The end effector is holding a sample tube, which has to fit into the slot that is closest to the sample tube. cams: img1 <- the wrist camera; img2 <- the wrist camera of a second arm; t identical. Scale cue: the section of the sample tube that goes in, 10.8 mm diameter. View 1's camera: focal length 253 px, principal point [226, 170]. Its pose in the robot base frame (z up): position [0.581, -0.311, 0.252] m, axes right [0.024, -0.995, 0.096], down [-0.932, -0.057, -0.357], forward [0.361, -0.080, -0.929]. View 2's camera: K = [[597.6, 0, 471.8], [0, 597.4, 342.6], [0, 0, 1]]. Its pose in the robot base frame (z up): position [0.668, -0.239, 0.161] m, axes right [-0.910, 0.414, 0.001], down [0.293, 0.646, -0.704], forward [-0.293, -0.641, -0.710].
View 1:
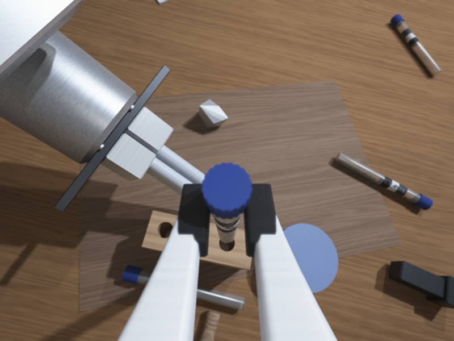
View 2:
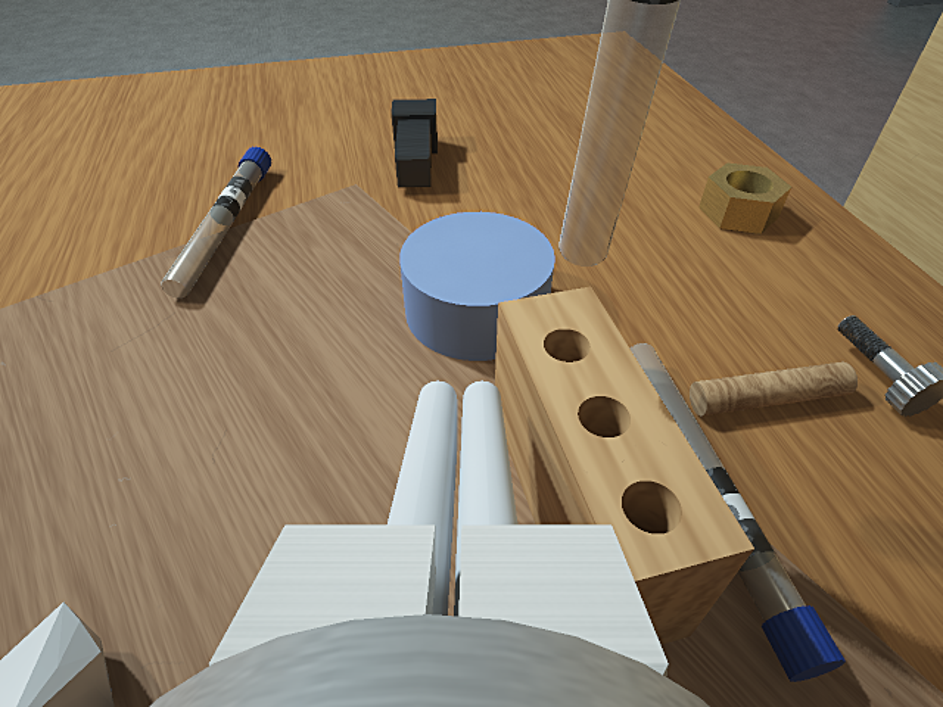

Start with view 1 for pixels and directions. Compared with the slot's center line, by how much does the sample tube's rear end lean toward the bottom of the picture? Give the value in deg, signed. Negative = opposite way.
0

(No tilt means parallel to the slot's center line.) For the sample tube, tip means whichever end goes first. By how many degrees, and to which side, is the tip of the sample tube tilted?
5° to the right

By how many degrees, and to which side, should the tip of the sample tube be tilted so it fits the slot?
5° to the left
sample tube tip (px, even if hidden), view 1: [226, 234]
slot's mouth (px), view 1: [227, 243]
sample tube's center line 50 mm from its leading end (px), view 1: [226, 221]
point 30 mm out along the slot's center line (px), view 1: [231, 239]
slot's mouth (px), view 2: [566, 345]
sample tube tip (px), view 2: [582, 251]
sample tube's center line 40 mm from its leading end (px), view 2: [626, 72]
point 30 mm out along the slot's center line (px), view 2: [581, 253]
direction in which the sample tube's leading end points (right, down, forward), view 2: [-0.04, 0.64, 0.77]
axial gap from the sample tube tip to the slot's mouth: 33.4 mm
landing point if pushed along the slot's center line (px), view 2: [565, 355]
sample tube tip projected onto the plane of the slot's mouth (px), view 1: [222, 239]

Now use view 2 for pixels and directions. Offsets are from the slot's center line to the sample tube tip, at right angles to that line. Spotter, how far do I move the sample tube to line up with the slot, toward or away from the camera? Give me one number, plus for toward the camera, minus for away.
-4.0 mm

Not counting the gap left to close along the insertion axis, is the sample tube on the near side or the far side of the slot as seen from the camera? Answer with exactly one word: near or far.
near

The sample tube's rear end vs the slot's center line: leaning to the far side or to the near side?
near side

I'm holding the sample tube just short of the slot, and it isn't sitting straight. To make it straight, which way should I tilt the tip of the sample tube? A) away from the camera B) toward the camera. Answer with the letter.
B
